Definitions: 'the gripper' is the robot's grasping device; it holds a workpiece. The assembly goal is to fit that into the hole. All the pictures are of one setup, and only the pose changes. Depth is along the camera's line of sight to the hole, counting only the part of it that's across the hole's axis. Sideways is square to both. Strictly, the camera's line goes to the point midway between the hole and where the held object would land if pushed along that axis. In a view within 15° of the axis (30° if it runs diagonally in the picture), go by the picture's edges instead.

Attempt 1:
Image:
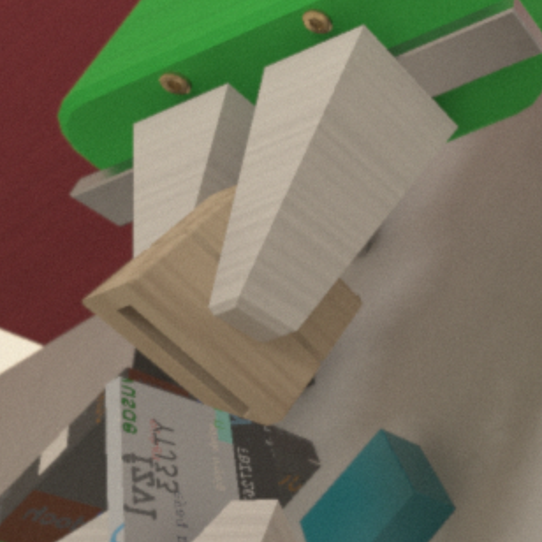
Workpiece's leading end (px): (194, 406)
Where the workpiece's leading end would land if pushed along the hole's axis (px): (221, 374)

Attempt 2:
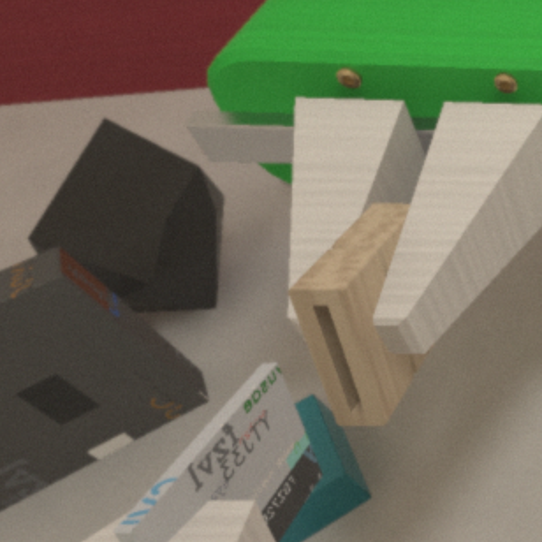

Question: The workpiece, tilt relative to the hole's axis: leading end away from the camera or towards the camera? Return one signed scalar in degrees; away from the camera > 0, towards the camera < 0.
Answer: 0
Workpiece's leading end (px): (295, 420)
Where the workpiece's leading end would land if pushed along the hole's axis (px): (339, 361)
